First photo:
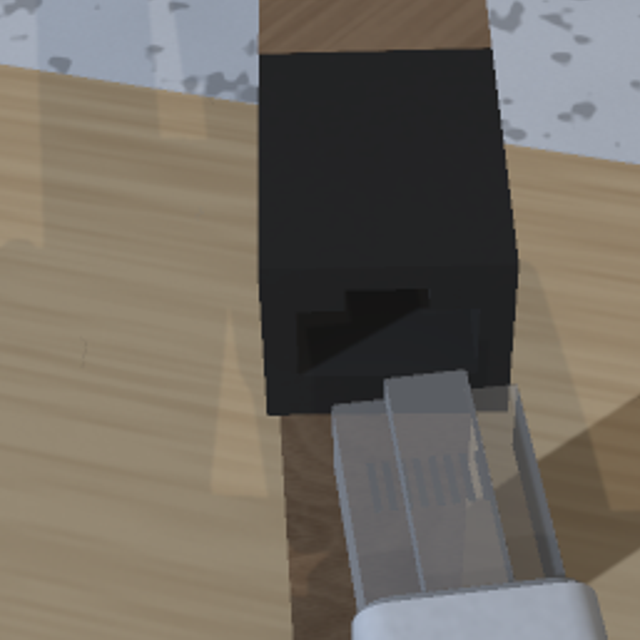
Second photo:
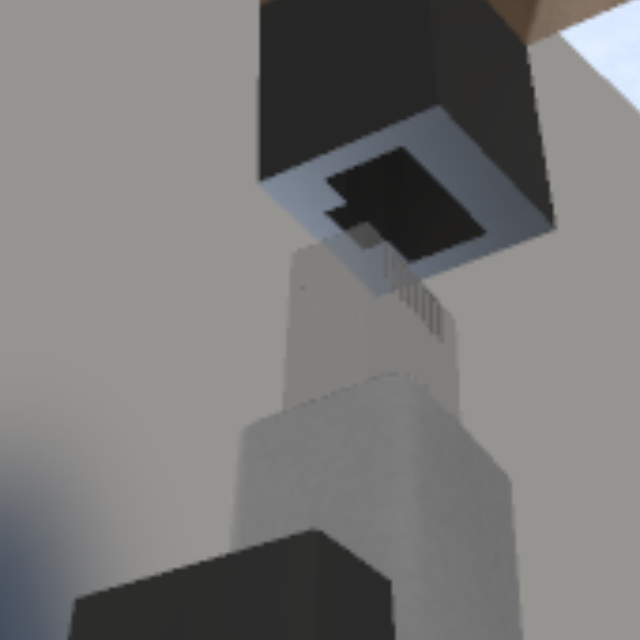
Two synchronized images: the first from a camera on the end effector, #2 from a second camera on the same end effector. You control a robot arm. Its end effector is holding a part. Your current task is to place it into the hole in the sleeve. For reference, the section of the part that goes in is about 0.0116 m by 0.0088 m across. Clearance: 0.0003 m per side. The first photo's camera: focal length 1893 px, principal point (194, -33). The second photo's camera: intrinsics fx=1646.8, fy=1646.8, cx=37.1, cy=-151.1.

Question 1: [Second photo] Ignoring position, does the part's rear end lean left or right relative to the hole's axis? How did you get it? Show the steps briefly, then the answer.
Tip at (374, 284)
20 mm back along its center line: (372, 521)
If it were straight, that would be at (387, 541)
The difference has a component of 13.0 px left
At about 15.87 px/mm, that's 13.0 / 15.87 = 0.8 mm
Its rear end leans asin(0.8 / 20) = 2° that way, so its tip points right
Final answer: Left
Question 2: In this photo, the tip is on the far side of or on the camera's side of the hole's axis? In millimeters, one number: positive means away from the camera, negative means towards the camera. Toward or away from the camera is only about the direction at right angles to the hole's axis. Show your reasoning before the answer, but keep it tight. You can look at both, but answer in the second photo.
The second photo: tip at (374, 284), hole at (406, 206)
The first photo: tip at (423, 422), hole at (387, 343)
Let g be the gap along the axis, d the offset away from the second photo's camera, and s the offset to the right in the second photo
s ≈ -2.8 mm
In the second photo it looks 5.6 mm out along the axis: 0.77 g + 0.63 d + 0.01 s = 5.6
In the first photo it looks 5.0 mm out along the axis: 0.8 g - 0.32 d + 0.5 s = 5.0
Solving: g = 7.8 mm, d = -0.6 mm
Final answer: -0.6
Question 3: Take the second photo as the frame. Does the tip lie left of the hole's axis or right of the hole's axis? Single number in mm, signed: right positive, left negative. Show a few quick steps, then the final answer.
Tip at (374, 284), hole at (406, 206)
Gap along the axis ≈ 7.7 mm
Pushed straight in, it lands at (369, 202)
Its miss has a component of 36.6 px left
Scale that way ≈ 13.17 px/mm
Offset = 36.6 / 13.17 = 2.8 mm
Final answer: -2.8
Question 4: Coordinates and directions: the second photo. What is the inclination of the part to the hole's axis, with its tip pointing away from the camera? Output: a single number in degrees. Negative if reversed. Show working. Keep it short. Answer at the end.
If it were straight, the part would be seen about 53° from end-on
It's seen about 47° from end-on
Its rear end leans 53 - 47 = 6° towards the camera, so its tip points away from the camera
Final answer: 6
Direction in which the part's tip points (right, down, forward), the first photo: [-0.09, -0.68, 0.73]
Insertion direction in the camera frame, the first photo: [0.03, -0.67, 0.74]
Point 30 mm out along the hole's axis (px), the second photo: (434, 581)
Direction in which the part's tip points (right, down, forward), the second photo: [0.17, -0.54, 0.83]
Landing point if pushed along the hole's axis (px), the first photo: (416, 323)
